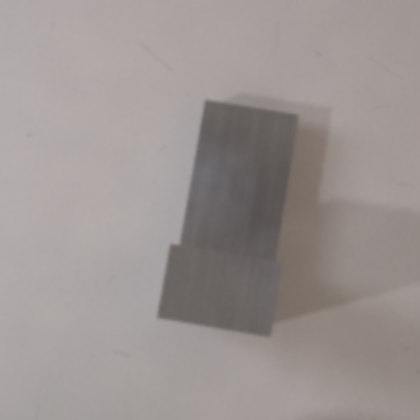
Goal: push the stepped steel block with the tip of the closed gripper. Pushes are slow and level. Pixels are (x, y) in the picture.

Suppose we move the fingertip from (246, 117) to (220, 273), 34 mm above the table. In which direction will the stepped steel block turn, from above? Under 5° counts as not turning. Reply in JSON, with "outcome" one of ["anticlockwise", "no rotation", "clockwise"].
{"outcome": "no rotation"}

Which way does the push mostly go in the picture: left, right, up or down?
down
